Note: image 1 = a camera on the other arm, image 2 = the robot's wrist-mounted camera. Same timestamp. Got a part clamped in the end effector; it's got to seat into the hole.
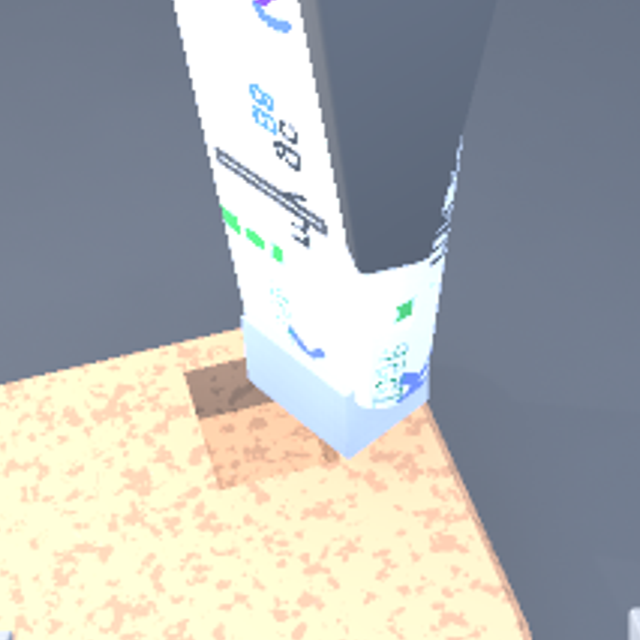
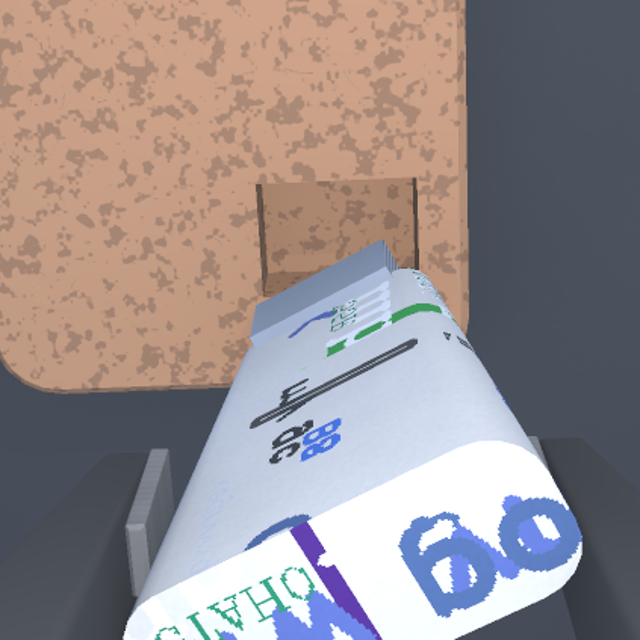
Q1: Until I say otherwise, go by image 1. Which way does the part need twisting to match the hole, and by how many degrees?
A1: Clockwise, 27°

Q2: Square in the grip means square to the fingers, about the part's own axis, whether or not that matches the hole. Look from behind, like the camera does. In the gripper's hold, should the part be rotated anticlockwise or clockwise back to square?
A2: It should be rotated clockwise by 27 degrees.

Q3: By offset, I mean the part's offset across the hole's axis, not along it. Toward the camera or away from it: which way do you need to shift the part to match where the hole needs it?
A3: Toward

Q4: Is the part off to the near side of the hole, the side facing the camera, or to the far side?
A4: far

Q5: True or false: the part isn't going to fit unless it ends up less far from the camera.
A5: True

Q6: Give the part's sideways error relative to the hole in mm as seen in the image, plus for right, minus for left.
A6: +13.4 mm
